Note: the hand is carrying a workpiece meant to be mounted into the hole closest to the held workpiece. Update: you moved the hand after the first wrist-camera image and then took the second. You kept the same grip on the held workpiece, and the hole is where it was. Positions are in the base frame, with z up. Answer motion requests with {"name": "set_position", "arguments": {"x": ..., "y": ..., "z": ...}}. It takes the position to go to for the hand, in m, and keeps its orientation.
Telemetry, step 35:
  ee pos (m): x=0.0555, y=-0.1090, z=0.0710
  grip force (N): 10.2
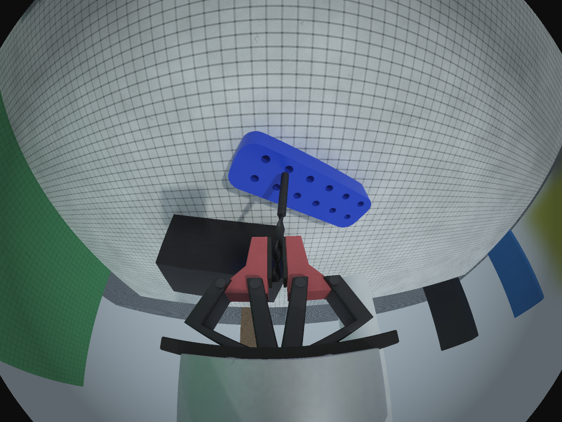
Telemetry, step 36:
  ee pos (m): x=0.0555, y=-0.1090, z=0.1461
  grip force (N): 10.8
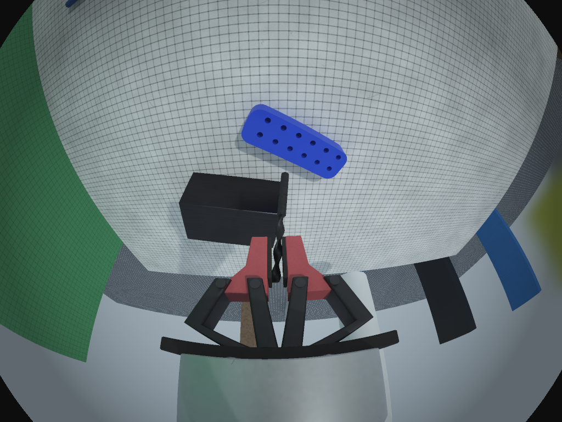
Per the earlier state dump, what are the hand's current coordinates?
x=0.0555, y=-0.1090, z=0.1461

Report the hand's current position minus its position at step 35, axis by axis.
x=0.0000, y=0.0000, z=0.0751

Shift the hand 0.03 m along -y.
{"name": "set_position", "arguments": {"x": 0.0555, "y": -0.1390, "z": 0.1461}}
